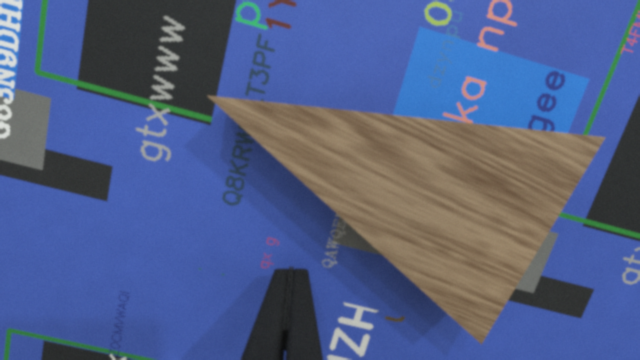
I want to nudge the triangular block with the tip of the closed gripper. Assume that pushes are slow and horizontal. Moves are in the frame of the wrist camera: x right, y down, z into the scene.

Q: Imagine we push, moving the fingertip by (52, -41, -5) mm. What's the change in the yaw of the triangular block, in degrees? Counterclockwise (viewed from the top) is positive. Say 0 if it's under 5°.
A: -19

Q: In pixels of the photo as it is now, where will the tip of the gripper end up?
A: (441, 161)

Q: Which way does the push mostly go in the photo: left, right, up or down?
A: right

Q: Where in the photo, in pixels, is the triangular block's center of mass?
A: (424, 193)
